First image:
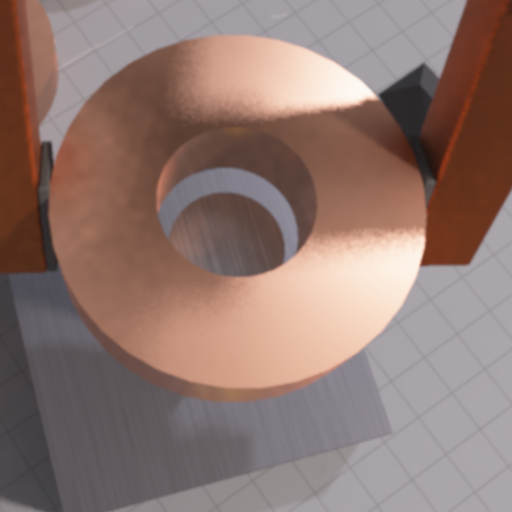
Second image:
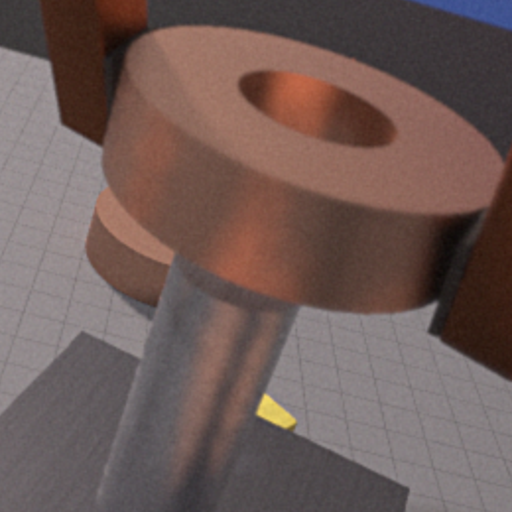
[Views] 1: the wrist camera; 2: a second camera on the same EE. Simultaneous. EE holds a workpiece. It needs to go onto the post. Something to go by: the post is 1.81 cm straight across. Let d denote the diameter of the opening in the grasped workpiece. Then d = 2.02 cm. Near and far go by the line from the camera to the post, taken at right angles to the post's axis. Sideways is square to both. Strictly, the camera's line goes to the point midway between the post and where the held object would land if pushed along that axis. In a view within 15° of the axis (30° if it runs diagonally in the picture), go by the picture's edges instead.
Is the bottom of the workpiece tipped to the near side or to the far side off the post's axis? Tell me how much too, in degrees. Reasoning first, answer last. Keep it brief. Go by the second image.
Bottom at [282, 200]
10 mm back along its center line: [308, 130]
If it were straight, that would be at [308, 129]
The difference has a component of 0.7 px to the near side
At about 2.75 px/mm, that's 0.7 / 2.75 = 0.3 mm
Its top leans asin(0.3 / 10) = 2° that way, so its bottom points to the far side
Answer: far side, 2°
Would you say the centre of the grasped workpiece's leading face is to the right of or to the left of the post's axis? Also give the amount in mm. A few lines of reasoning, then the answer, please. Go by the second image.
Bottom at [282, 200], post at [240, 271]
Gap along the axis ≈ 11.4 mm
Pushed straight on, it lands at [255, 273]
Its miss has a component of 14.4 px right
Scale that way ≈ 7.56 px/mm
Offset = 14.4 / 7.56 = 1.9 mm
Answer: right, 1.9 mm
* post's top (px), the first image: [226, 247]
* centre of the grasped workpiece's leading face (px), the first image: [226, 233]
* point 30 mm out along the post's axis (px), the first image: [256, 176]
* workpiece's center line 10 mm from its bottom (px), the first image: [233, 209]
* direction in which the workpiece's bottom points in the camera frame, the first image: [0.01, 0.29, 0.96]
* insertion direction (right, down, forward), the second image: [-0.27, 0.84, 0.47]
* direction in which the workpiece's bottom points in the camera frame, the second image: [-0.26, 0.83, 0.49]
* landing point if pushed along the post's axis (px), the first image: [217, 256]
